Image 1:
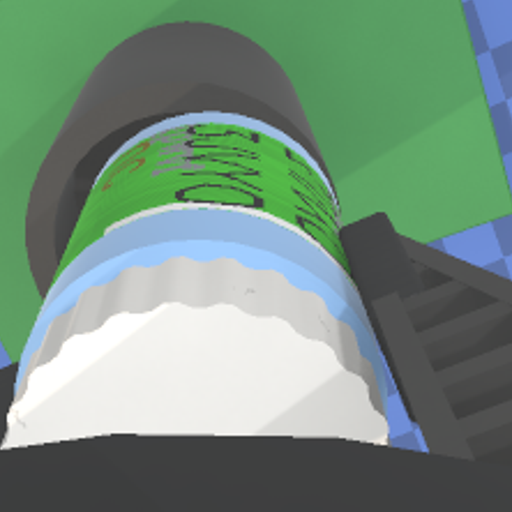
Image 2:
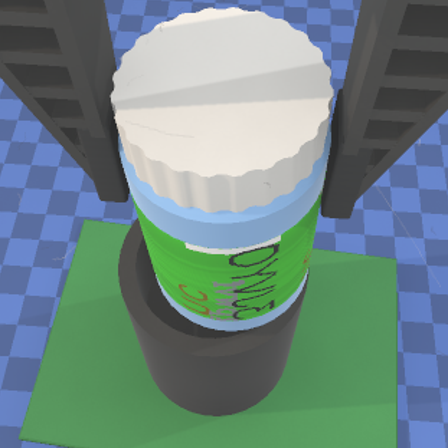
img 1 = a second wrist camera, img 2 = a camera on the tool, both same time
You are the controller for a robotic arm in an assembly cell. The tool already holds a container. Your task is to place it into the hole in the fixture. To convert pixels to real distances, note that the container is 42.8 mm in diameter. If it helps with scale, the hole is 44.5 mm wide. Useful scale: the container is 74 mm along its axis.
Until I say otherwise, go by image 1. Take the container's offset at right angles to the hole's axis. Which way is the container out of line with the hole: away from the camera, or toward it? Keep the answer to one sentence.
It is out of line toward the camera.
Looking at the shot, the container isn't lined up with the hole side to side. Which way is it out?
Right
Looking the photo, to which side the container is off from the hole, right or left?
Right
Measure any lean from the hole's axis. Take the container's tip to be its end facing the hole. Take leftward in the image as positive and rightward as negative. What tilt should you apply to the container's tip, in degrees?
2°
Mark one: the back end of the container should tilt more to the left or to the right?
right
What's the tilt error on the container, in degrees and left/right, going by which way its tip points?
2° right
